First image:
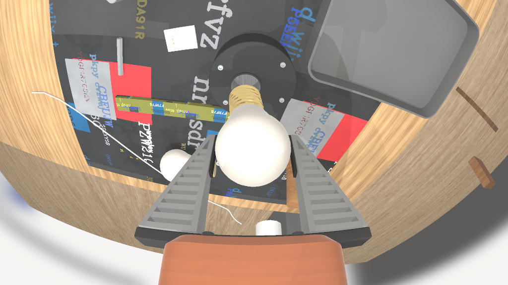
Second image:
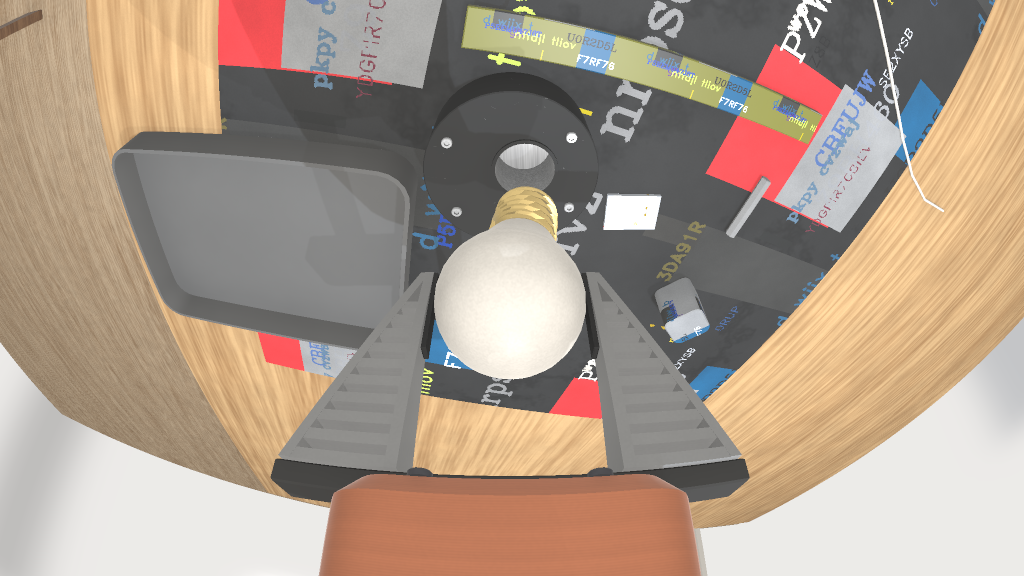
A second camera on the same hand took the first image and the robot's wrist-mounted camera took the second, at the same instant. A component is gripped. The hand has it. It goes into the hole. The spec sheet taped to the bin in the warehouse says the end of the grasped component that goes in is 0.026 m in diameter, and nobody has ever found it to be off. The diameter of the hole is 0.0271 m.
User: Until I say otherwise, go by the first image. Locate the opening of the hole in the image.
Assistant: (245, 87)
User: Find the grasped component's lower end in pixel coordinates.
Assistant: (244, 97)
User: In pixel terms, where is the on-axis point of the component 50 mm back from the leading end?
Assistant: (252, 142)
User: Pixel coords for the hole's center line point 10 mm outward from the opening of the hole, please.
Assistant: (245, 92)
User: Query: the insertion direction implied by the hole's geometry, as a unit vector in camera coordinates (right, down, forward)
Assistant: [0.00, -0.70, 0.72]
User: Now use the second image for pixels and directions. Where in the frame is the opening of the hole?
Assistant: (524, 170)
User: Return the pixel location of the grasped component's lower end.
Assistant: (526, 212)
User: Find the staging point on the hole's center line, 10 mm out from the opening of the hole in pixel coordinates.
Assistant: (525, 181)
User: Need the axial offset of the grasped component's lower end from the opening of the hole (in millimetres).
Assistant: 26.2 mm
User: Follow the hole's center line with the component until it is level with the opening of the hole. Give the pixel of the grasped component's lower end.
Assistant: (525, 180)
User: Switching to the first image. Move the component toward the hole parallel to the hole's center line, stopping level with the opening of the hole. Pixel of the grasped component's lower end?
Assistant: (245, 82)
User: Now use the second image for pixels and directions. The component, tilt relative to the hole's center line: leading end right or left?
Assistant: right
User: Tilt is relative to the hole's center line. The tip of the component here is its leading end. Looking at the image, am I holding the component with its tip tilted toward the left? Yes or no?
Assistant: No
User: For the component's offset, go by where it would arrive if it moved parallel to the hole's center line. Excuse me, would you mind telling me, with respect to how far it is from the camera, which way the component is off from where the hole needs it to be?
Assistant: Too far from the camera
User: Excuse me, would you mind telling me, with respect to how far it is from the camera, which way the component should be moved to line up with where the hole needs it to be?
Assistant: Nearer the camera
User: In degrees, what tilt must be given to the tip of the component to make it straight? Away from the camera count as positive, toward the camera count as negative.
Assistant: -4°
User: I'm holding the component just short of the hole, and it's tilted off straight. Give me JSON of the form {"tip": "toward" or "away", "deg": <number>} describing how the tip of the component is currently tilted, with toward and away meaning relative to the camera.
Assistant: {"tip": "away", "deg": 4}
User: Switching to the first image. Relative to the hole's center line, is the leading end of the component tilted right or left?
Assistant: left
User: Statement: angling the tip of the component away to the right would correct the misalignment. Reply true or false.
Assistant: true
